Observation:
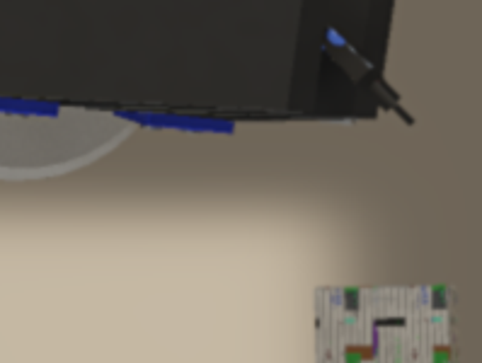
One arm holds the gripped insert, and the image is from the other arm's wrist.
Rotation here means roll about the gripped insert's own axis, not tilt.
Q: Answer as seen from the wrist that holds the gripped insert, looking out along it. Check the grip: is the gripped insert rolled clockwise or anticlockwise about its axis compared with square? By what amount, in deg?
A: 29° anticlockwise
